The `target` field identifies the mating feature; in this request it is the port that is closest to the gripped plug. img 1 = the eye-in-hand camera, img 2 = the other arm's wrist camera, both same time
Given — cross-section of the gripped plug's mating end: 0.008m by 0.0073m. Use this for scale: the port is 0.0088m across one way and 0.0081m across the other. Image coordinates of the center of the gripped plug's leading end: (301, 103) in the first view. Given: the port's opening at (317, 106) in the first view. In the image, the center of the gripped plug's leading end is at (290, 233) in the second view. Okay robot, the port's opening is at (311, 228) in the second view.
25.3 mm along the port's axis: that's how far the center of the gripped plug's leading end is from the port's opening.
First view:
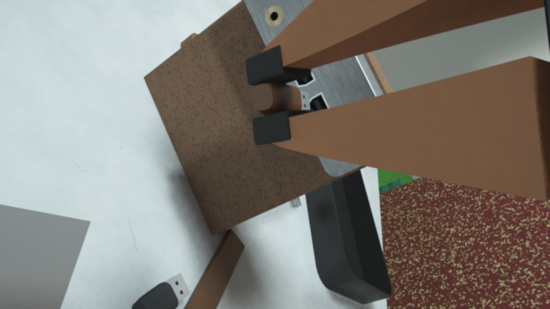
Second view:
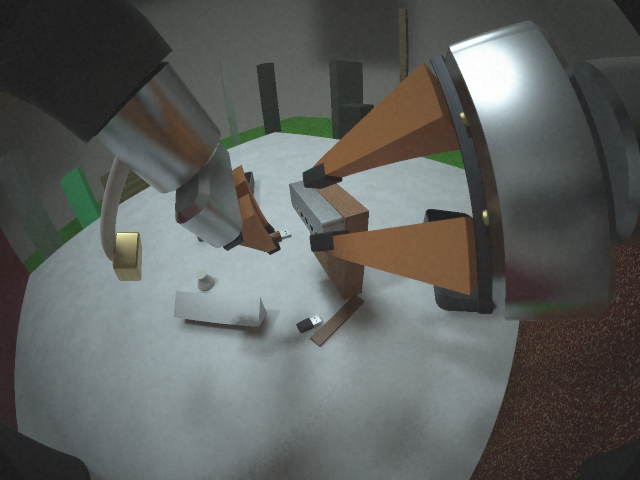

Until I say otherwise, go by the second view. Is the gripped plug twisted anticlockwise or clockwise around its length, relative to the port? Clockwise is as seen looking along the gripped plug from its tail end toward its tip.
Clockwise
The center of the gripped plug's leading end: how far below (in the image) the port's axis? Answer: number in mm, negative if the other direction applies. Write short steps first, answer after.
Tip at (290, 233), port at (311, 228)
Gap along the axis ≈ 25.3 mm
Pushed straight in, it lands at (311, 226)
Its miss has a component of 1.1 px toward the top of the picture
Scale that way ≈ 0.87 px/mm
Offset = 1.1 / 0.87 = 1.3 mm
Answer: -1.3
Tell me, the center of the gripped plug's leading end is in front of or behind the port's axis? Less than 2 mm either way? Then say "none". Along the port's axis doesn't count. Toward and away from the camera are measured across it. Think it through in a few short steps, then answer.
The second view: tip at (290, 233), port at (311, 228)
The first view: tip at (301, 103), port at (317, 106)
Let g be the gap along the axis, d the offset away from the second view's camera, and s the offset downward in the second view
s ≈ -1.3 mm
In the second view it looks 24.1 mm out along the axis: 0.97 g + 0.26 d = 24.1
In the first view it looks 6.8 mm out along the axis: 0.33 g + 0.88 d + 0.35 s = 6.8
Solving: g = 25.2 mm, d = -1.2 mm
Answer: none
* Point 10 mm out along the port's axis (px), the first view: (310, 105)
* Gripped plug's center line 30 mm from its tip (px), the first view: (267, 98)
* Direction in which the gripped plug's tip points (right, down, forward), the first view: [0.45, -0.06, 0.89]
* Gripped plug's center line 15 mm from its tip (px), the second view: (277, 236)
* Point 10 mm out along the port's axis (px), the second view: (303, 230)
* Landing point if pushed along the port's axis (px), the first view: (321, 105)
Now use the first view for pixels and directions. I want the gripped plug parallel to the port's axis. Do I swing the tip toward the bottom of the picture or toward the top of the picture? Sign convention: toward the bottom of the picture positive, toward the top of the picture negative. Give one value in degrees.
-2
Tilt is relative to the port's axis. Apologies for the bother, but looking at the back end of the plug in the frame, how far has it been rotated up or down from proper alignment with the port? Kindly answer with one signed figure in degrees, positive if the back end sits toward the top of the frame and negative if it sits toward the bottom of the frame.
+2°
